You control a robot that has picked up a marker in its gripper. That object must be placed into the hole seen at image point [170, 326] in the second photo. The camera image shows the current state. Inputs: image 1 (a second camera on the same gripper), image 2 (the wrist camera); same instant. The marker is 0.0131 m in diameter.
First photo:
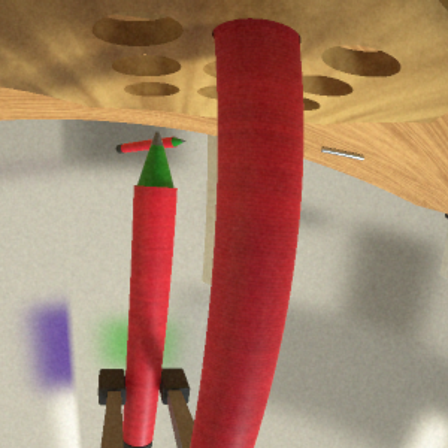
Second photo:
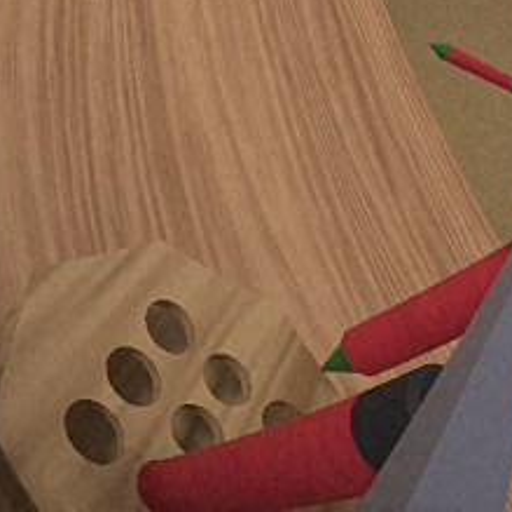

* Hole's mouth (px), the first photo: (294, 103)
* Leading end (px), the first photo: (157, 132)
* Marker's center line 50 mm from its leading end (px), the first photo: (149, 288)
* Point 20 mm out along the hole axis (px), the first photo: (293, 176)
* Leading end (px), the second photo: (322, 369)
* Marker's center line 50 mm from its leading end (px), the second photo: (458, 305)
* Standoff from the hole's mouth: 9 mm
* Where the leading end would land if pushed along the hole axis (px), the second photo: (305, 377)
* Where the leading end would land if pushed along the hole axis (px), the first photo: (157, 105)

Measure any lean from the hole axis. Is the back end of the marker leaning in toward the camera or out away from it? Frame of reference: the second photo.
away

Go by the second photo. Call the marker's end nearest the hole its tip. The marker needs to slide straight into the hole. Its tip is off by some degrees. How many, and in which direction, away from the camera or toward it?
3 degrees, toward the camera.

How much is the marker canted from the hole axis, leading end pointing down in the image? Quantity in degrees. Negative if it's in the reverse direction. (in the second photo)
-1

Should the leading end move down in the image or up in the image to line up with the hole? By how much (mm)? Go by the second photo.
Up, 26 mm

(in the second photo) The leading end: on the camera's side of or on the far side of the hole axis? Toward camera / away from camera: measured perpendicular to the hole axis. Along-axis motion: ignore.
Far side

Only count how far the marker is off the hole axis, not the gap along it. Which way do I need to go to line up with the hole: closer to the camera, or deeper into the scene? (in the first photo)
Closer to the camera.

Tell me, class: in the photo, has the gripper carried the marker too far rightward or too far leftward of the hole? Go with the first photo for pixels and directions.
It has carried it too far leftward.

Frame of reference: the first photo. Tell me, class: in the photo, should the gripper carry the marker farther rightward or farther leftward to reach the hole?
It should carry it farther rightward.
